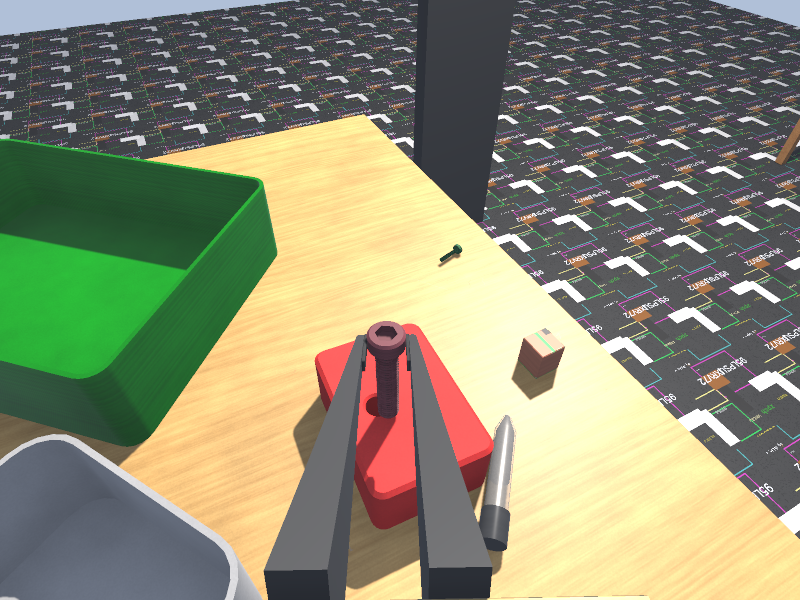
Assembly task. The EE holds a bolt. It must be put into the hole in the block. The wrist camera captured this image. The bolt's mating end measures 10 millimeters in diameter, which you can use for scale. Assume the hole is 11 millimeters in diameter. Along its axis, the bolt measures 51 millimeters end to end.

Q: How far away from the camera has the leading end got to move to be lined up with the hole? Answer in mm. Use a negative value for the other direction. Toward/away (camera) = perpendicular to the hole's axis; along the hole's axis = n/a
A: 5.1

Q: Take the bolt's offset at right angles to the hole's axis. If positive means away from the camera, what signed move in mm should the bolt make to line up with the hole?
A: +5.1 mm

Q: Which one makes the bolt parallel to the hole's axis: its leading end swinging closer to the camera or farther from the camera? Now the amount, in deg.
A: 1° farther

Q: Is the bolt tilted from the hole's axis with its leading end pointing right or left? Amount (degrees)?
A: 0°

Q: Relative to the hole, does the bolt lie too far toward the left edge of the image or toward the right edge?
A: It lies too far toward the right edge.

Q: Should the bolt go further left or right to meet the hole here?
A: left
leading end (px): (388, 409)
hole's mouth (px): (376, 404)
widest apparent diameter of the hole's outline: 23 px
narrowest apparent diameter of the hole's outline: 20 px
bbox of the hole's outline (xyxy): [365, 395, 388, 414]
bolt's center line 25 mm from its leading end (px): (387, 375)
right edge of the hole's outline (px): (388, 404)
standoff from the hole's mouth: 3.0 mm
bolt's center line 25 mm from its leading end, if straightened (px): (388, 376)
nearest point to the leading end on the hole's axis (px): (376, 401)
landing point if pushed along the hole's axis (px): (388, 413)
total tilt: 1°
